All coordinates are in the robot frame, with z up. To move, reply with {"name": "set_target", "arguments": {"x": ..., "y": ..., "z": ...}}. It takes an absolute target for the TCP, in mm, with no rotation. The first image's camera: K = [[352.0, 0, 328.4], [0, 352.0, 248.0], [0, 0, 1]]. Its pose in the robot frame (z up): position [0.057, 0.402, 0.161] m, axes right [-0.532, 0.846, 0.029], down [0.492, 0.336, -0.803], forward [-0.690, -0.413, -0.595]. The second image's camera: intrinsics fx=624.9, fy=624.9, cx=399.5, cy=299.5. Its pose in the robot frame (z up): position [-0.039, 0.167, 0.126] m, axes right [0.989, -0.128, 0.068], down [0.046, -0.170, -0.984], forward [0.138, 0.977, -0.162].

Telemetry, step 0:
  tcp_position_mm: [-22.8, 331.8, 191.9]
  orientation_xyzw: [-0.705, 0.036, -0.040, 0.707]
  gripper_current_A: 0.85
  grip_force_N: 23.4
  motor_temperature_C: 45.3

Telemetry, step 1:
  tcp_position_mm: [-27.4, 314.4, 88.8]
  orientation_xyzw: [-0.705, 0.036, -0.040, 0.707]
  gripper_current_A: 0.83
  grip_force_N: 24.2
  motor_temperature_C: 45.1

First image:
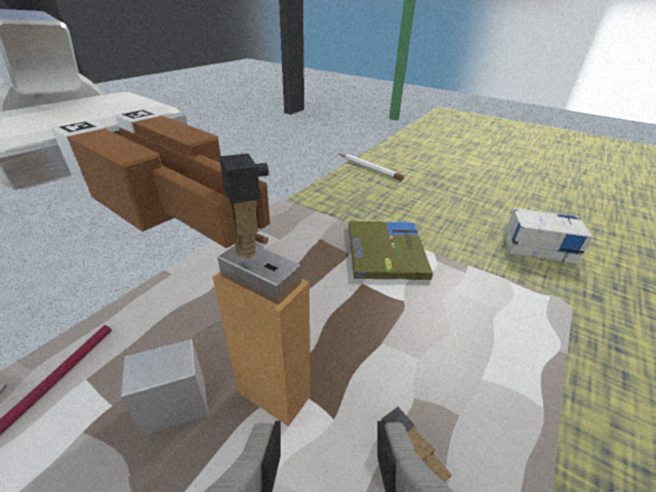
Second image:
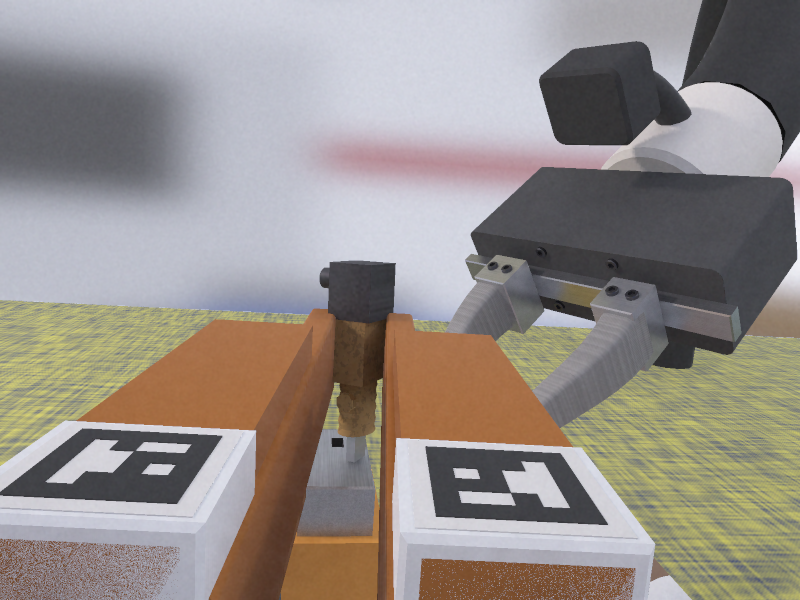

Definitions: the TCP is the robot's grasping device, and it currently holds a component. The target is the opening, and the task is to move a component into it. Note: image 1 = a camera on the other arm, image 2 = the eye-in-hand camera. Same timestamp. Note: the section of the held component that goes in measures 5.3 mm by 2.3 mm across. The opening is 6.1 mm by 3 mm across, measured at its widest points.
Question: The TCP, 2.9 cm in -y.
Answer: {"name": "set_target", "arguments": {"x": -27.4, "y": 285.4, "z": 88.8}}

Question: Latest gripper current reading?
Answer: 0.83 A
